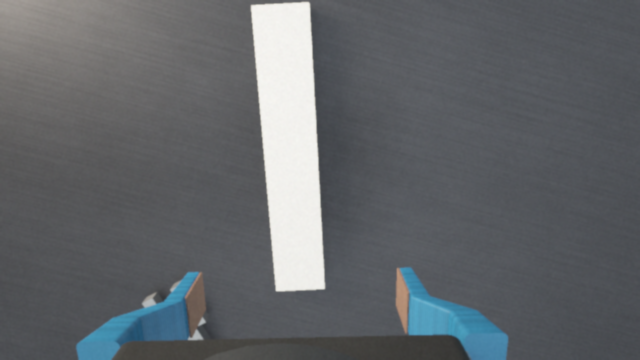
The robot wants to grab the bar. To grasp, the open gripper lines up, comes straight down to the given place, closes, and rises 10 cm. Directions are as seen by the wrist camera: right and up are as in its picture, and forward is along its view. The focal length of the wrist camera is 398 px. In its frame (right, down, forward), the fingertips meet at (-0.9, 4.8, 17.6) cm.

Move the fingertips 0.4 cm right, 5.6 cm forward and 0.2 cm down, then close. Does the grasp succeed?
No.

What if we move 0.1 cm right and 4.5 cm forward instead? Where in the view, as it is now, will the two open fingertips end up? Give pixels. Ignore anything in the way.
(230, 268) and (383, 265)
